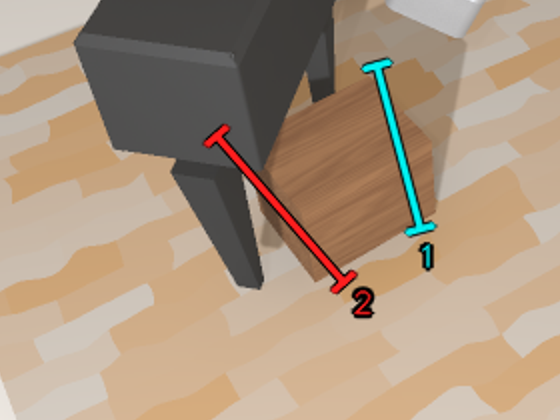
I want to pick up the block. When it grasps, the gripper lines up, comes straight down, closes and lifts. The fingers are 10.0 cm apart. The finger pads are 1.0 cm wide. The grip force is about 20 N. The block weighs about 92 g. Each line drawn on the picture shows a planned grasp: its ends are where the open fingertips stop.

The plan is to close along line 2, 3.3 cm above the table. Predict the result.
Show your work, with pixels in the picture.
Open fingertips: [216, 136] and [343, 282]
Way in: clear.
The fingers overlap it by 1.6 cm from their tips.
Width at the pads: 4.8 cm
Once gripped, the pads press on it head-on.
Weight: about 92 g
Center of mass: [342, 177], 3.1 cm horizontally from the middle of where it's gripped
The pads can hold that.
Answer: It's held firmly, and lifts cleanly.
